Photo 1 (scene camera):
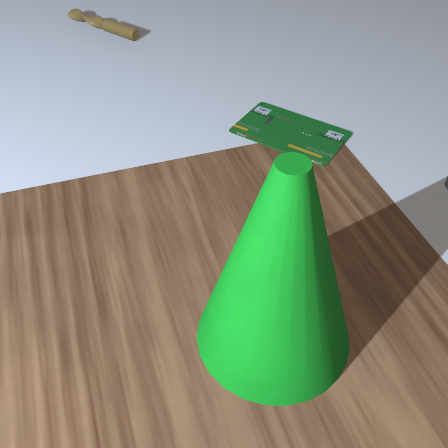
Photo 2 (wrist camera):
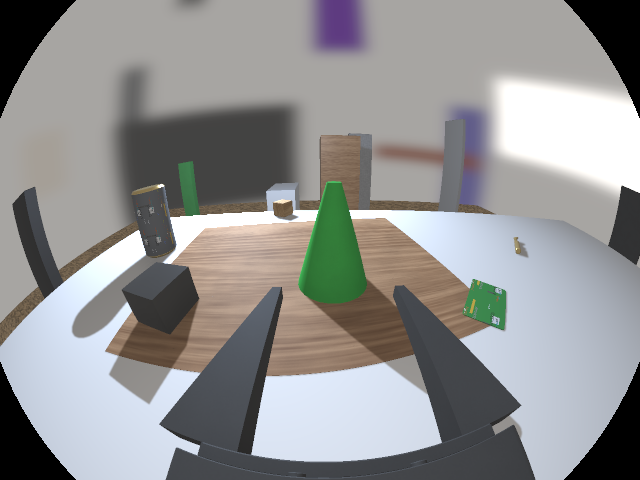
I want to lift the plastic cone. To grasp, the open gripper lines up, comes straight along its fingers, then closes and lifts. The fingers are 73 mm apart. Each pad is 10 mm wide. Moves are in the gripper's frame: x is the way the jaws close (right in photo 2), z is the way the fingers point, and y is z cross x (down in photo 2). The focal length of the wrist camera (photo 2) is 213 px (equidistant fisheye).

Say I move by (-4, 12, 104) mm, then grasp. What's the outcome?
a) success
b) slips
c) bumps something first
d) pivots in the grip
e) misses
a

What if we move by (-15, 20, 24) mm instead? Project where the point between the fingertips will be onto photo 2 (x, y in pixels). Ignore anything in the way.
(316, 293)

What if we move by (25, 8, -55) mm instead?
(396, 369)

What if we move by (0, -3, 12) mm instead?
(338, 278)

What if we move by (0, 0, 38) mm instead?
(336, 263)

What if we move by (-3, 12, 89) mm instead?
(329, 248)

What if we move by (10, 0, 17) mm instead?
(351, 277)

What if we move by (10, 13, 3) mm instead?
(352, 304)

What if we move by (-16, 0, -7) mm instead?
(313, 299)
